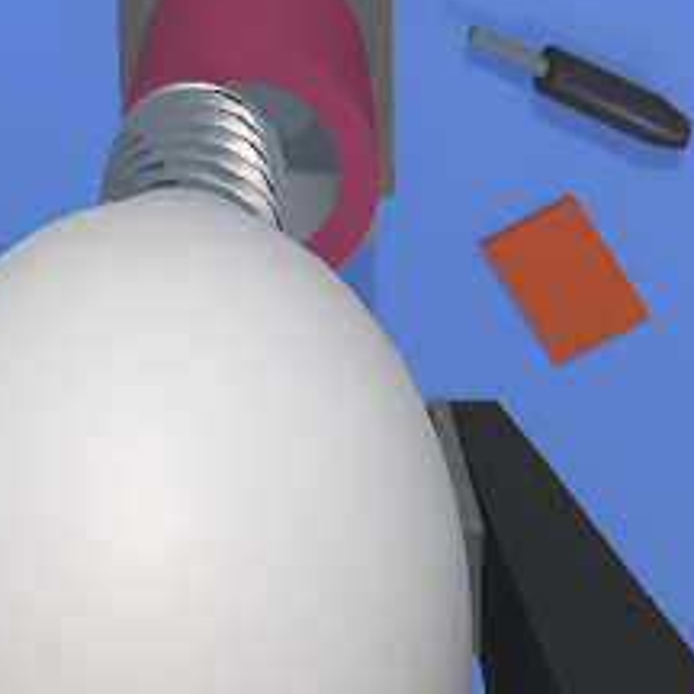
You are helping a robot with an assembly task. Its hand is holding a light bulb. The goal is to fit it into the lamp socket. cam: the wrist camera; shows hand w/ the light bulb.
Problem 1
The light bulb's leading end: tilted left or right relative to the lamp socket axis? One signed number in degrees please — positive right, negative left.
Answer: -1
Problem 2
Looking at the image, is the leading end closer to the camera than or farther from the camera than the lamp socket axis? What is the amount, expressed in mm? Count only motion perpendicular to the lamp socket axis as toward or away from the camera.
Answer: 0.5 mm closer
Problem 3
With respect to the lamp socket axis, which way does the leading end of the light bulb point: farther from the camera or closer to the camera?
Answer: Farther
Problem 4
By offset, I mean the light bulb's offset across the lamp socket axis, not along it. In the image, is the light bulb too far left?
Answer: Yes
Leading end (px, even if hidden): (197, 161)
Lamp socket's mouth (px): (246, 169)
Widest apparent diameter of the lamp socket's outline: 186 px
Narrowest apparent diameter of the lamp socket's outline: 171 px
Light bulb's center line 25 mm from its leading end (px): (183, 287)
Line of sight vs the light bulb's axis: 32°
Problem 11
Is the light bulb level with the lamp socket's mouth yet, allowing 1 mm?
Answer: Yes
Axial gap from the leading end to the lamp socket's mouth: 0.7 mm
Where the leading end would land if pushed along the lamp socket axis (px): (197, 158)
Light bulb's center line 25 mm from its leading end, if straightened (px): (178, 294)
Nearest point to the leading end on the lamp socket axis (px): (246, 173)
